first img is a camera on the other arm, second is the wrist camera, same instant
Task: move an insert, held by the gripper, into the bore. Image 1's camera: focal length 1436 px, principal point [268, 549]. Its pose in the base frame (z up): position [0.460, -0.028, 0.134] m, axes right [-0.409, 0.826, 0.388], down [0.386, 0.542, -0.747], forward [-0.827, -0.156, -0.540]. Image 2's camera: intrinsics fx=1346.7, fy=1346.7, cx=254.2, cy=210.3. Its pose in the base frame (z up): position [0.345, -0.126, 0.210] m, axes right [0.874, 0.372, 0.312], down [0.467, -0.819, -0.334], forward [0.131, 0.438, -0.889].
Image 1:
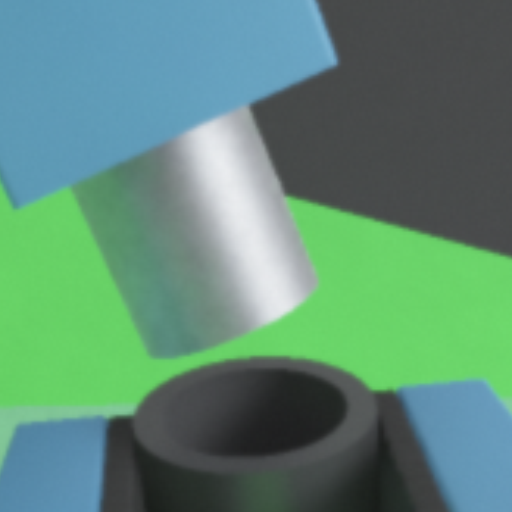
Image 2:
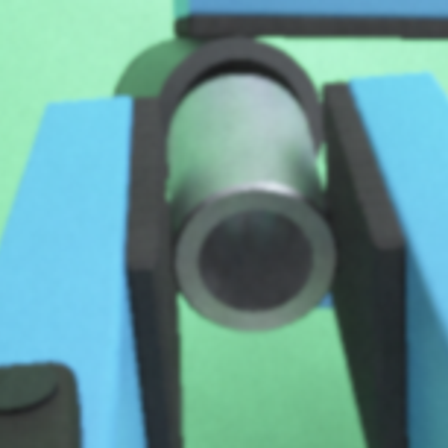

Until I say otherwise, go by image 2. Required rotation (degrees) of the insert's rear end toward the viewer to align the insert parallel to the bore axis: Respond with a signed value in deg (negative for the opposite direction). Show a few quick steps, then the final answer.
Tip at [238, 141]
20 mm back along its center line: [250, 224]
If it were straight, that would be at [295, 157]
The difference has a component of 22.0 px toward the viewer
At about 10.39 px/mm, that's 22.0 / 10.39 = 2.1 mm
Its rear end leans asin(2.1 / 20) = 6° that way, so its tip points away from the viewer
Answer: -6

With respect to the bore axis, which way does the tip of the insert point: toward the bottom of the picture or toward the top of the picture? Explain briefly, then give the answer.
Tip at [238, 141]
20 mm back along its center line: [250, 224]
If it were straight, that would be at [295, 157]
The difference has a component of 75.7 px toward the bottom of the picture
At about 10.88 px/mm, that's 75.7 / 10.88 = 7.0 mm
Its rear end leans asin(7.0 / 20) = 20° that way, so its tip points toward the top of the picture
Answer: up

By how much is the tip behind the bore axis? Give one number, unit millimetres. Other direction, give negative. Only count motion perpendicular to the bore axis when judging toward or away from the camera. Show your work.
Image 2: tip at [238, 141], bore at [239, 127]
Image 1: tip at [232, 316], bore at [254, 410]
Let g be the gap along the axis, d the offset away from image 2's camera, and s the offset downward in image 2
s ≈ 1.6 mm
In image 2 it looks 0.3 mm out along the axis: 0.27 g + 0.96 d - 0.02 s = 0.3
In image 1 it looks 7.6 mm out along the axis: 0.88 g - 0.46 d + 0.1 s = 7.6
Solving: g = 7.5 mm, d = -1.8 mm
Answer: -1.8

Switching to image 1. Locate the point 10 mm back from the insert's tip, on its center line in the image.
[181, 199]

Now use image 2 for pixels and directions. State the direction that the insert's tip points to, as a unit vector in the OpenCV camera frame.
[-0.06, -0.43, 0.90]

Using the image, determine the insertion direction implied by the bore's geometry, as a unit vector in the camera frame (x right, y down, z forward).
[-0.27, -0.12, 0.96]

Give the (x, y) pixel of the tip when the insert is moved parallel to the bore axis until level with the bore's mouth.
[221, 136]

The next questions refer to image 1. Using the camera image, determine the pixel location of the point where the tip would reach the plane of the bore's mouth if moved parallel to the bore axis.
[239, 399]
